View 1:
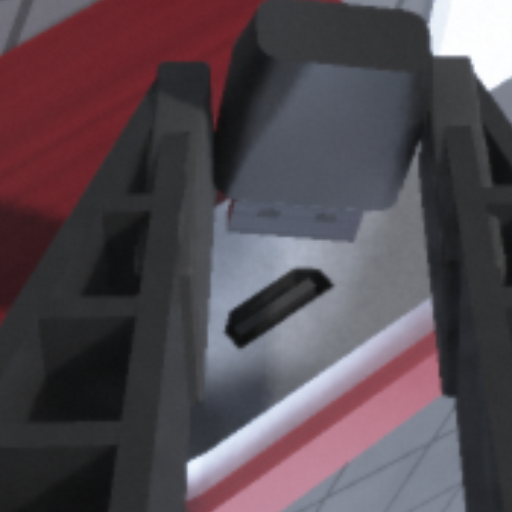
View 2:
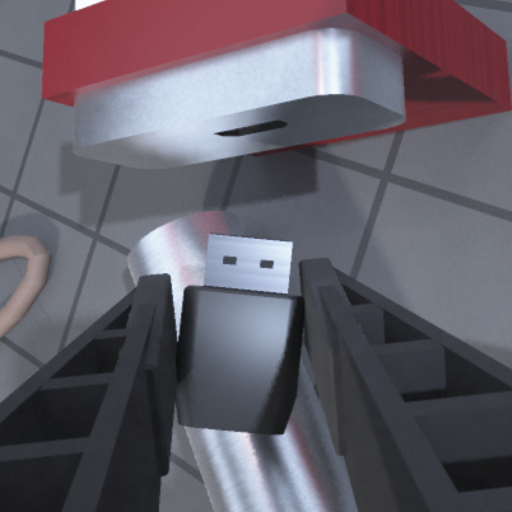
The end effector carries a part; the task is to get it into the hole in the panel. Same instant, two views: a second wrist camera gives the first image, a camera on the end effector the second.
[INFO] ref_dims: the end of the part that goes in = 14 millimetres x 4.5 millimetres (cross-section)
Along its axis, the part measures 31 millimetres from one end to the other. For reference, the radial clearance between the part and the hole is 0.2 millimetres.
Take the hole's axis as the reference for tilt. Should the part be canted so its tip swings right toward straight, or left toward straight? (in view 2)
Left
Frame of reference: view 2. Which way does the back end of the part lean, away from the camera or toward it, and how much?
Away from the camera, 4.5 degrees.
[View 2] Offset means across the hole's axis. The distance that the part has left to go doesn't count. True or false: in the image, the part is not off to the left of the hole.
False
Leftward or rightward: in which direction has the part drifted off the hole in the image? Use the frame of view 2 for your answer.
Leftward
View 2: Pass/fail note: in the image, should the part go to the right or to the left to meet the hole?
To the right
